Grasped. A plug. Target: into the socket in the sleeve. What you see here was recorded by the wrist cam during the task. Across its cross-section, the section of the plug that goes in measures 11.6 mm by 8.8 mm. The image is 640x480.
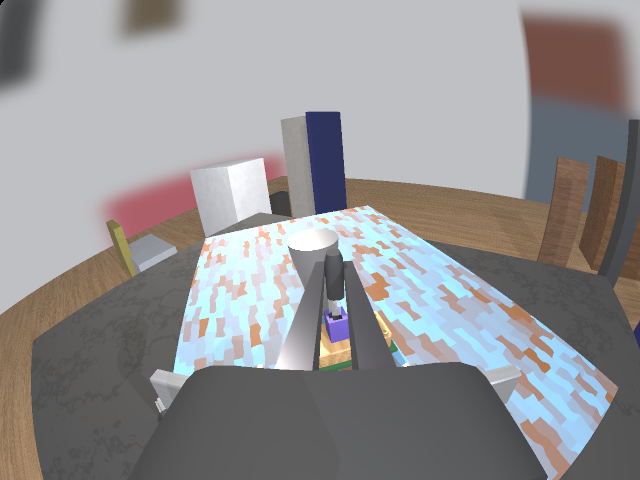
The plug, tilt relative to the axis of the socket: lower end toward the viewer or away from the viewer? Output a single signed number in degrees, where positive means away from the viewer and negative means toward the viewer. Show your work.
Lower end at (336, 310)
30 mm back along its center line: (334, 276)
If it were straight, that would be at (333, 277)
The difference has a component of 0.2 px away from the viewer
At about 0.81 px/mm, that's 0.2 / 0.81 = 0.2 mm
Its back end leans asin(0.2 / 30) = 0° that way
=> 0
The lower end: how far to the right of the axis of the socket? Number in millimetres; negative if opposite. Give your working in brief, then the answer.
Lower end at (336, 310), socket at (335, 314)
Gap along the axis ≈ 7.9 mm
Pushed straight in, it lands at (337, 318)
Its miss has a component of 1.1 px to the right
Scale that way ≈ 1.31 px/mm
Offset = 1.1 / 1.31 = 0.8 mm
=> 0.8
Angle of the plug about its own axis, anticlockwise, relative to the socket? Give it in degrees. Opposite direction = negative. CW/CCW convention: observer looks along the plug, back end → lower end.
-16
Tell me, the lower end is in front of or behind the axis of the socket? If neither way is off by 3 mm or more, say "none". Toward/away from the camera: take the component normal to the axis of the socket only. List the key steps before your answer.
Lower end at (336, 310), socket at (335, 314)
Gap along the axis ≈ 7.9 mm
Pushed straight in, it lands at (337, 318)
Its miss has a component of 3.7 px toward the viewer
Scale that way ≈ 0.87 px/mm
Offset = 3.7 / 0.87 = 4.3 mm
=> in front
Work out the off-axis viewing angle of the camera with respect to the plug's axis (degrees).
49 degrees
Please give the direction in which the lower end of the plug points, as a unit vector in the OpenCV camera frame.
[0.05, 0.90, 0.43]
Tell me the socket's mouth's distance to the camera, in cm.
19.9 cm
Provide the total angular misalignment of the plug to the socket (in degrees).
2 degrees
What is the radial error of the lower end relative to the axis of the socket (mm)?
4.3 mm
